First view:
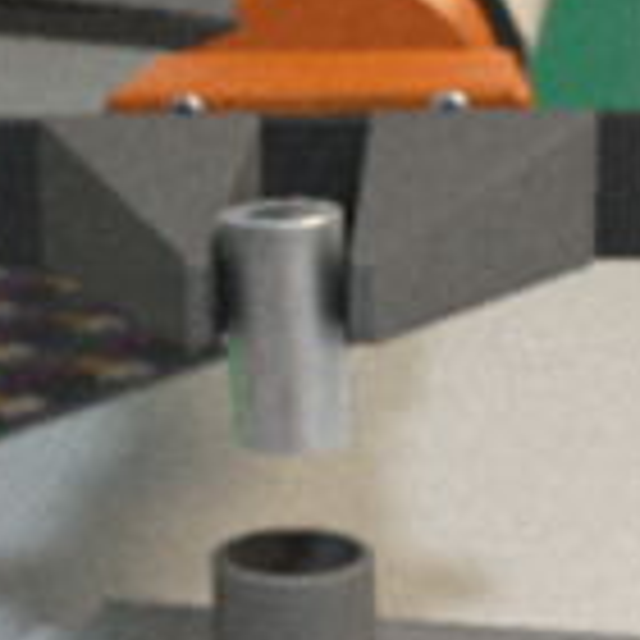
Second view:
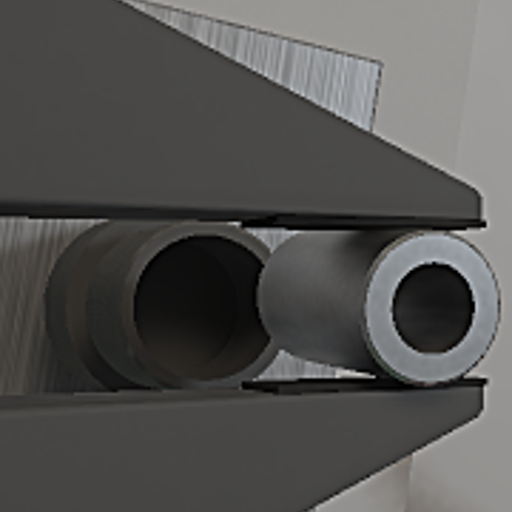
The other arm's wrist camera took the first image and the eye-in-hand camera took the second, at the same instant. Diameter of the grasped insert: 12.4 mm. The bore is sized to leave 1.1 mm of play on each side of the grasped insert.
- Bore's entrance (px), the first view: (293, 552)
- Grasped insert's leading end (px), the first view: (296, 435)
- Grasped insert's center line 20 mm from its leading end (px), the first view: (281, 242)
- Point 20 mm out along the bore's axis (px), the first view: (289, 370)
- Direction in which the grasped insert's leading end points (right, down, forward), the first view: [0.07, 0.95, 0.30]
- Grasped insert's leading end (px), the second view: (321, 295)
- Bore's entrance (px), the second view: (207, 307)
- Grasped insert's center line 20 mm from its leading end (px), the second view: (416, 306)
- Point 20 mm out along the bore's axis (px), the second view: (270, 307)
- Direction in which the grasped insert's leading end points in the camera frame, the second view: [-0.51, -0.05, 0.86]
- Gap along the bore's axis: 14.8 mm
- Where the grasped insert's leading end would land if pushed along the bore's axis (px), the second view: (270, 296)
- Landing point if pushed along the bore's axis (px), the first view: (299, 573)

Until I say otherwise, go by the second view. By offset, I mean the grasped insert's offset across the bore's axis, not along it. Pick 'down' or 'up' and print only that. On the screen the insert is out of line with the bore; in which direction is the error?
up

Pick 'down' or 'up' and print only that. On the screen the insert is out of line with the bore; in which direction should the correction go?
down

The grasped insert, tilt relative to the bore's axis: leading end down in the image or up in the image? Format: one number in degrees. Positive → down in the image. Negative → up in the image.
-3.1

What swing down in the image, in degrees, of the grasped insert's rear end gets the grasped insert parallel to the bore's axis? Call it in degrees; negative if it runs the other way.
-3.1

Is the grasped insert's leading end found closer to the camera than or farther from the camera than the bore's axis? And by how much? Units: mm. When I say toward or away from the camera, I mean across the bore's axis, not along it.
Farther, 6.5 mm

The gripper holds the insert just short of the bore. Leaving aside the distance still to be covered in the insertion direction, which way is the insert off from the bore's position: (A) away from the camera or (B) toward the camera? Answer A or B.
A

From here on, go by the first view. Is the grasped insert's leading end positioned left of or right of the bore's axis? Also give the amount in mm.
Right, 0.6 mm

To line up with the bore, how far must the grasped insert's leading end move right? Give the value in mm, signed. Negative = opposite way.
-0.6

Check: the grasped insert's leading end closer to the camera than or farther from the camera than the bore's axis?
Closer

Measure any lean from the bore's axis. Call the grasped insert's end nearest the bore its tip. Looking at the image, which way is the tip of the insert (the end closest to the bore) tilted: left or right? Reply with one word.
right

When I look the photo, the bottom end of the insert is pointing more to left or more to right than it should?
right
